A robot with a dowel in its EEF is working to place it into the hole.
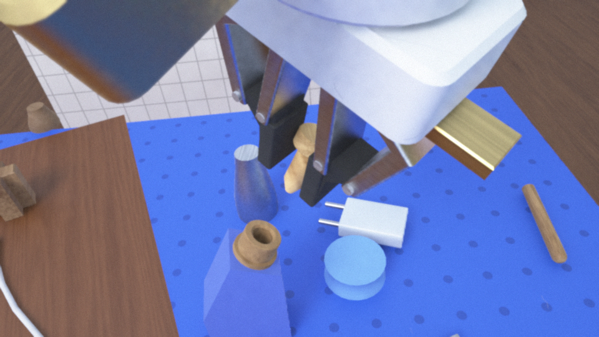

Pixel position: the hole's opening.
(263, 234)
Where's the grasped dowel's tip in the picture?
(289, 190)
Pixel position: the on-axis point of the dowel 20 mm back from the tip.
(305, 160)
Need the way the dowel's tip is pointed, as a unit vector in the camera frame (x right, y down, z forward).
[-0.39, 0.74, 0.55]
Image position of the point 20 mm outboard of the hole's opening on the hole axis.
(277, 208)
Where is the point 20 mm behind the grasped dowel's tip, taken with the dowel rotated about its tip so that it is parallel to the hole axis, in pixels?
(305, 160)
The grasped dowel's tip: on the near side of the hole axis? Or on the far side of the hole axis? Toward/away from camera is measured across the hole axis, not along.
Far side
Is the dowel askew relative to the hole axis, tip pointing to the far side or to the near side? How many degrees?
0°
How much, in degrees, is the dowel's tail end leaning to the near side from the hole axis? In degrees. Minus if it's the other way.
0
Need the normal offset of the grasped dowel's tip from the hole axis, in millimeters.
2
